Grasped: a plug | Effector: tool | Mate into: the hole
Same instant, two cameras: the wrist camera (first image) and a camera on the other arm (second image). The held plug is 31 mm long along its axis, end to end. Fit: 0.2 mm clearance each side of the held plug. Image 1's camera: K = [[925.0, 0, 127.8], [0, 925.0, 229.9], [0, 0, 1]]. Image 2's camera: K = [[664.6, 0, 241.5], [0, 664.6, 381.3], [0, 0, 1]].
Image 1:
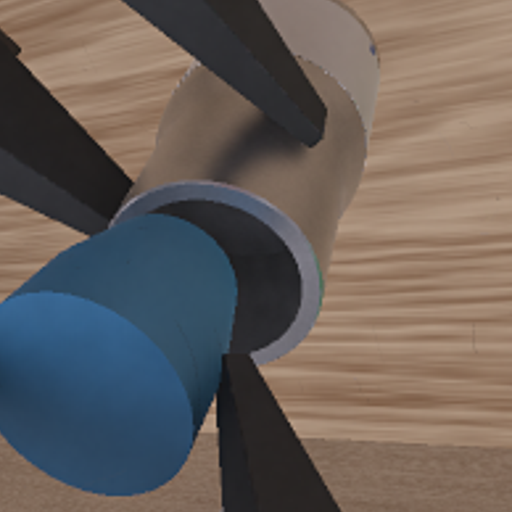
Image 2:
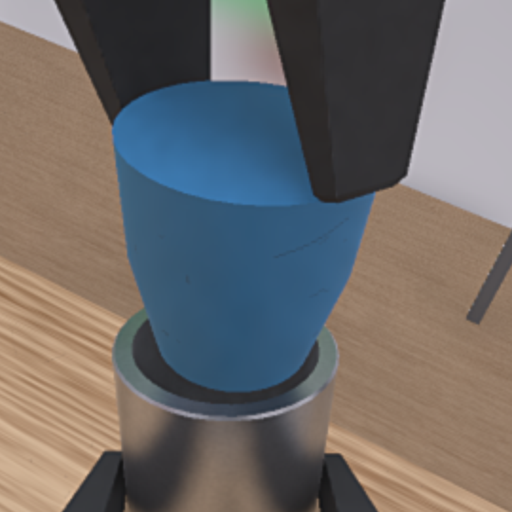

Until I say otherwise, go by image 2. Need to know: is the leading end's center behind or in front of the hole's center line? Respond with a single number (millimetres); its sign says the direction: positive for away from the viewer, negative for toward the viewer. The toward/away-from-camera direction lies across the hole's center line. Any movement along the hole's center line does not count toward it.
-5.9

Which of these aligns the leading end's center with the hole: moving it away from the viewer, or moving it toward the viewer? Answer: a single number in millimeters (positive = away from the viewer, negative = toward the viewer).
+5.9

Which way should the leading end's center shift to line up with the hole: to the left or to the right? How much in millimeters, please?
Left, 1.0 mm

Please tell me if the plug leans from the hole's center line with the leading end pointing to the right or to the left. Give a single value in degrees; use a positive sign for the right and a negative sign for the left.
-2.3

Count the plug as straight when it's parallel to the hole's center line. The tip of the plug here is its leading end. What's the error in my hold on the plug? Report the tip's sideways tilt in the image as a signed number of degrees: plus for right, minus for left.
-2.3°

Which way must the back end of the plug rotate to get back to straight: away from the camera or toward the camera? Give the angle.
Away from the camera, 7.2°

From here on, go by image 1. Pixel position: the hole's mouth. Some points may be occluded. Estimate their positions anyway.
(207, 281)

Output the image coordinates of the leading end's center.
(167, 279)

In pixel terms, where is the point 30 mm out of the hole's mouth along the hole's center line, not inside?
(156, 410)

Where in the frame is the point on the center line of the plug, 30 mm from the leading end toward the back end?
(79, 396)

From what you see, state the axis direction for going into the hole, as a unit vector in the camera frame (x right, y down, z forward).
[0.29, -0.51, 0.81]

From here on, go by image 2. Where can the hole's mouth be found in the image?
(226, 344)

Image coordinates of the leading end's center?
(233, 337)

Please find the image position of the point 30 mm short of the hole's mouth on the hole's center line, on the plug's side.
(230, 153)

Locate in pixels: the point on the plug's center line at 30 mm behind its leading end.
(250, 138)

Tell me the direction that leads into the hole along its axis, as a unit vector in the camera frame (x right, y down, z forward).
[-0.03, 0.79, 0.61]

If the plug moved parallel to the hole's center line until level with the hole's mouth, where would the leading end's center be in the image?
(232, 366)

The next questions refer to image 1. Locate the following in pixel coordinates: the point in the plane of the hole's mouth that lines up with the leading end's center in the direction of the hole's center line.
(176, 260)
